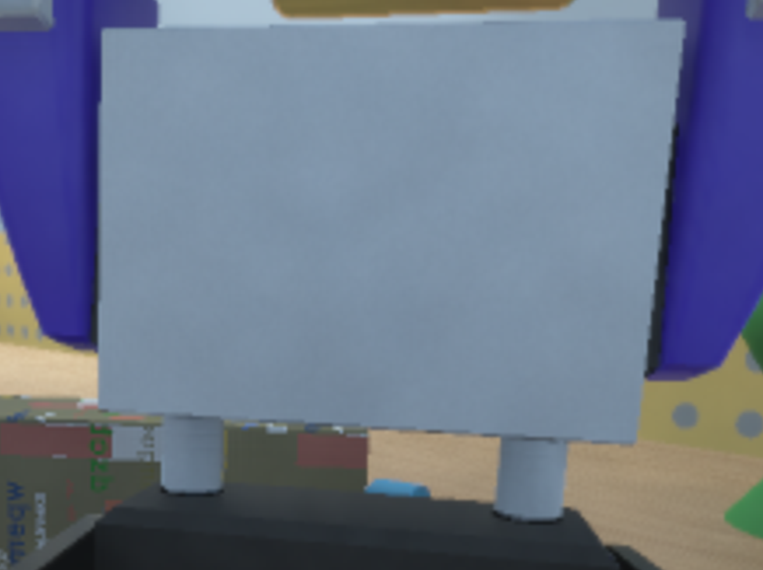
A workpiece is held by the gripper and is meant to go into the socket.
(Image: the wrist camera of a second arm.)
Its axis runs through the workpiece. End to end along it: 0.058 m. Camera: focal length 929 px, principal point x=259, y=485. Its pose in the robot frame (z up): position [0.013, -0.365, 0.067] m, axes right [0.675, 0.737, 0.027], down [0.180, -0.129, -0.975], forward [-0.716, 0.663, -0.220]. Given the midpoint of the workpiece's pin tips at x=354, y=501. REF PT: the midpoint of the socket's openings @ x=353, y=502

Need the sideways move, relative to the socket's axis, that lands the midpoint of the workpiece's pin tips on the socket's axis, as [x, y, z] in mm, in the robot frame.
[0.0, 0.0, 0.0]
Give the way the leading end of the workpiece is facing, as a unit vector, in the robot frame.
[0.02, -0.04, -1.00]
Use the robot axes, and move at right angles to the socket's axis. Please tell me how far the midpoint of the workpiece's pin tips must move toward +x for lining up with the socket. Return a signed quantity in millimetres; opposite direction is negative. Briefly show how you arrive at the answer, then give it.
Move to the right ≈ 0.0 mm, along [0.75, 0.66, -0.01]
Move away from the viewer ≈ 0.0 mm, along [-0.66, 0.75, -0.04]
x: 0.0 × 0.75 + 0.0 × -0.66 = 0.0 mm
Answer: 0.0
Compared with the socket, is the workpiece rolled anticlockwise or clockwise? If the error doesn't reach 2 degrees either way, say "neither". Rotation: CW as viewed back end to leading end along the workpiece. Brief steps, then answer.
Across its leading end, its midline runs from x=163, y=487 to x=559, y=517
Matched to the socket, that would run from x=163, y=487 to x=559, y=517
So it's rolled about 0°
Answer: neither
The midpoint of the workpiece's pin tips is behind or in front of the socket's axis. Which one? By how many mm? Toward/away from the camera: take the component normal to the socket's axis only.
Hard to tell from this view: probably between 8.0 mm in front and 3.0 mm behind. I'd look again from closer, or from another side.
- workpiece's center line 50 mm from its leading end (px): x=377, y=109
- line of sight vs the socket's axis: 79 degrees
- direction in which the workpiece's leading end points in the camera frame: [-0.04, 0.98, 0.18]
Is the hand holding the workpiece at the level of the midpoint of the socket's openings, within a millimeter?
yes
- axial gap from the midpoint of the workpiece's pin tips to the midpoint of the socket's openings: 0.2 mm
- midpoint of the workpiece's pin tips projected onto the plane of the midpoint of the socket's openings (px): x=353, y=502
